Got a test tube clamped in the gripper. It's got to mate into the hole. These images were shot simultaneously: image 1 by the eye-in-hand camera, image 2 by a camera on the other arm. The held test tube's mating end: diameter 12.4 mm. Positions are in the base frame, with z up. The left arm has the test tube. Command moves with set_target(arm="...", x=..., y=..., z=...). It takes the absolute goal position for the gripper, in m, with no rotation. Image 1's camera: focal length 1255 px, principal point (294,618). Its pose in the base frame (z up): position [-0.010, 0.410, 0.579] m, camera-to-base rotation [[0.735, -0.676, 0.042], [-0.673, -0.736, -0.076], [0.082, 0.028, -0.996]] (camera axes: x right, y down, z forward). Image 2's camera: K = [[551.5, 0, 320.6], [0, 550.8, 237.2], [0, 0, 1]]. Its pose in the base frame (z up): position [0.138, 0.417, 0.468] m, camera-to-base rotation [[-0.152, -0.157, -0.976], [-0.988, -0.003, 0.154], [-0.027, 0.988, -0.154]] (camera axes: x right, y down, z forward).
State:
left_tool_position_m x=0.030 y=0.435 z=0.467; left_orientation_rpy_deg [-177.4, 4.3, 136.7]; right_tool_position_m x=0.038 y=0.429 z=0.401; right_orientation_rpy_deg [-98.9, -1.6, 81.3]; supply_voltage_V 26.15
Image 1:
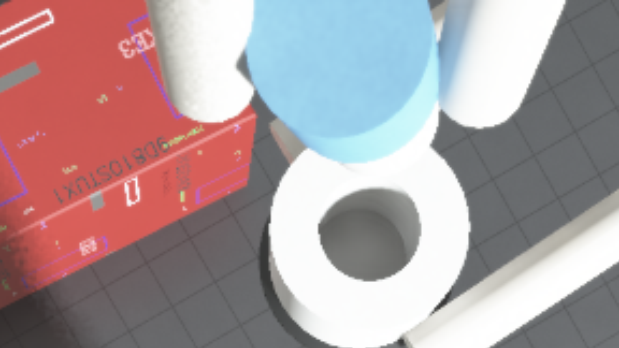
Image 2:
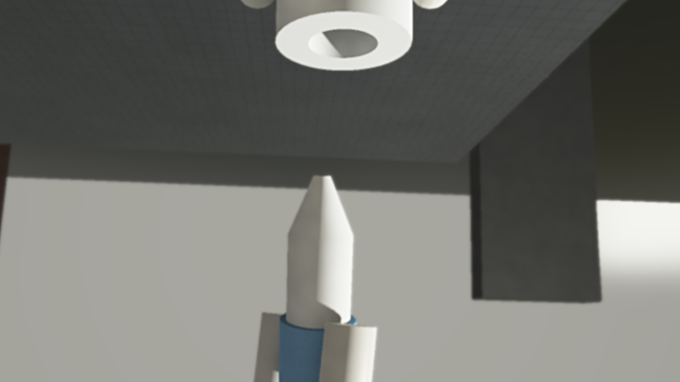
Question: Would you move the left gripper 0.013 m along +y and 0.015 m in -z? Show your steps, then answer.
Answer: Now at x=0.030 y=0.435 z=0.467
Move by x=0.000 y=0.013 z=-0.015
x: 0.030 + 0.000 = 0.030
y: 0.435 + 0.013 = 0.448
z: 0.467 - 0.015 = 0.452
=> set_target(arm="left", x=0.030, y=0.448, z=0.452)

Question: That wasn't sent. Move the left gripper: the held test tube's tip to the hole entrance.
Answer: set_target(arm="left", x=0.029, y=0.432, z=0.440)
